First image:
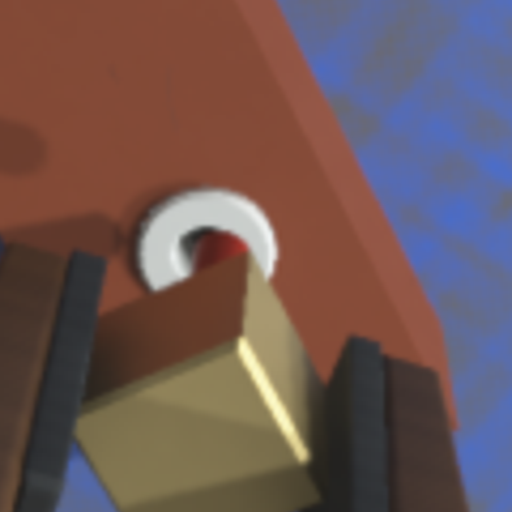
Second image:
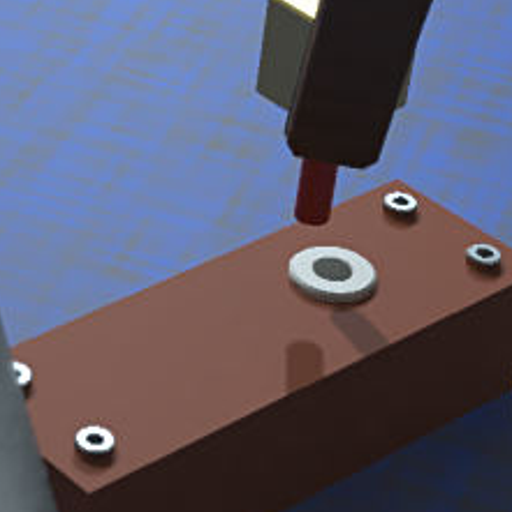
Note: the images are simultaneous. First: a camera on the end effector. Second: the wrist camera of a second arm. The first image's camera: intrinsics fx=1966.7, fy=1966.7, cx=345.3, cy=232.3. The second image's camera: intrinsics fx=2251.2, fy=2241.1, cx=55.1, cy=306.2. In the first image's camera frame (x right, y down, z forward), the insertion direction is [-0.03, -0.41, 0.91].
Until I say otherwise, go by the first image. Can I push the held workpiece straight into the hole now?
No. Shift the held workpiece 1 mm left and 3 mm away from the camera. Then slide it straight in.

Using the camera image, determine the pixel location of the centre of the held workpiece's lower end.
[222, 256]

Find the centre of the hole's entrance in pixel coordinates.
[205, 256]

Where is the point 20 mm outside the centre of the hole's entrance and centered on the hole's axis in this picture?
[195, 377]

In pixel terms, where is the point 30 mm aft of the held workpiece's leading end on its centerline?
[196, 458]

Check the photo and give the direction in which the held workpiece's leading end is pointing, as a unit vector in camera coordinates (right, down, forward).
[0.00, -0.40, 0.92]

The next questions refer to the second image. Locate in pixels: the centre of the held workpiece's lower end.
[311, 217]

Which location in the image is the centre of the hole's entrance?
[333, 269]

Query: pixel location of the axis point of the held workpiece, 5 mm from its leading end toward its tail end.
[316, 183]

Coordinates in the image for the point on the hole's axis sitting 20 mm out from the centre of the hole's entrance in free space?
[356, 131]

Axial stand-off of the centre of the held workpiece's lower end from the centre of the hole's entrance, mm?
7 mm

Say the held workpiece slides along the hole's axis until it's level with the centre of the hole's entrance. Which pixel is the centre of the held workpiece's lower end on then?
[304, 264]

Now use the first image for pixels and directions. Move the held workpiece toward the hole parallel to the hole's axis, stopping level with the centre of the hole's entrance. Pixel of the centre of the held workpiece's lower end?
[224, 218]

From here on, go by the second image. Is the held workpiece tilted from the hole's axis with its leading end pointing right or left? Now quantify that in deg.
0°

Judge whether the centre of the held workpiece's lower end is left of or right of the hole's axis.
Left

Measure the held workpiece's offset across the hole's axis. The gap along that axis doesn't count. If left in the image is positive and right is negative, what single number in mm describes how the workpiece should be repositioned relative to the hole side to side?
-4 mm
